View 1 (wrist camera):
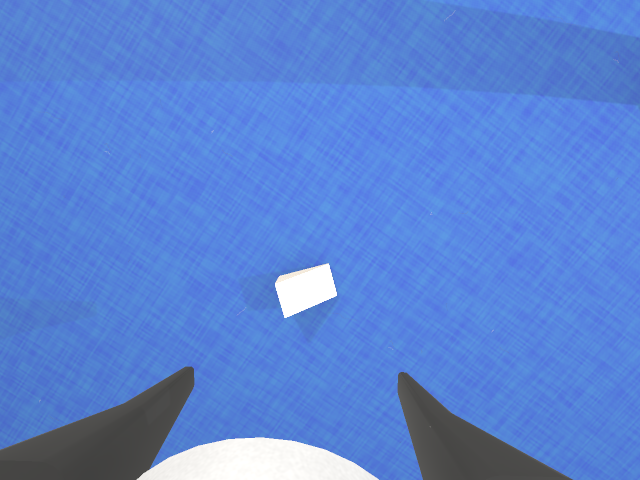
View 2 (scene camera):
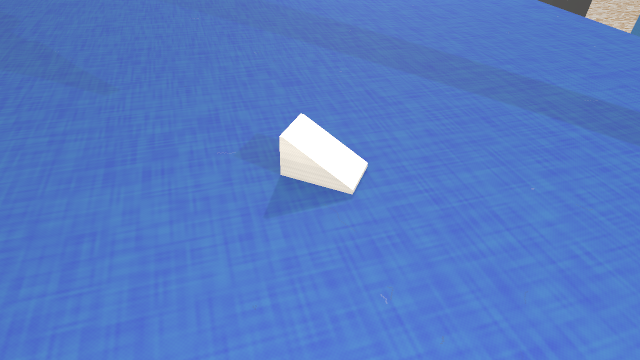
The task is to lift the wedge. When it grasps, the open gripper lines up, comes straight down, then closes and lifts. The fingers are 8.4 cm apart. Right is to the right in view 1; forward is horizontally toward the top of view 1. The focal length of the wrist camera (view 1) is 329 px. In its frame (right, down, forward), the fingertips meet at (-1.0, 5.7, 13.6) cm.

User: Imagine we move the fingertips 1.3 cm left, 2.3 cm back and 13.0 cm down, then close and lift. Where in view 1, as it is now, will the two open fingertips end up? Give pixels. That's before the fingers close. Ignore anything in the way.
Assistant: (242, 316) and (345, 319)

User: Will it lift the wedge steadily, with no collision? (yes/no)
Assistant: no

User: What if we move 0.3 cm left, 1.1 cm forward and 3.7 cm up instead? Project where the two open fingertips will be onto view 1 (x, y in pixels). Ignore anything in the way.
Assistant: (132, 408) and (415, 416)

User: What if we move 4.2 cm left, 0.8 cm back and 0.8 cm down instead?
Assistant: (107, 383) and (296, 388)
